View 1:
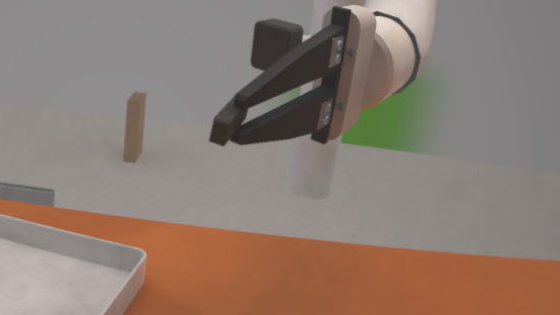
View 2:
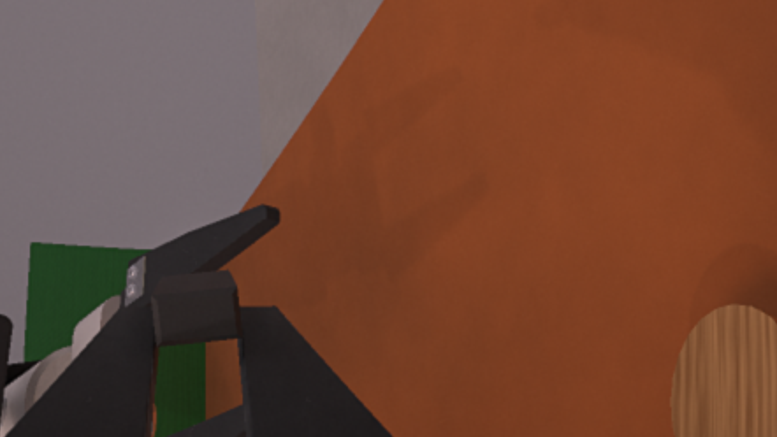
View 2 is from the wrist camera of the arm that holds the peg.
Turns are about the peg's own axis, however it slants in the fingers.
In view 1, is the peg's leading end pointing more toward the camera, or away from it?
Toward
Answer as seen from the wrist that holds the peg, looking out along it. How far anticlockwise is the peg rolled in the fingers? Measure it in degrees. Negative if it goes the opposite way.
6
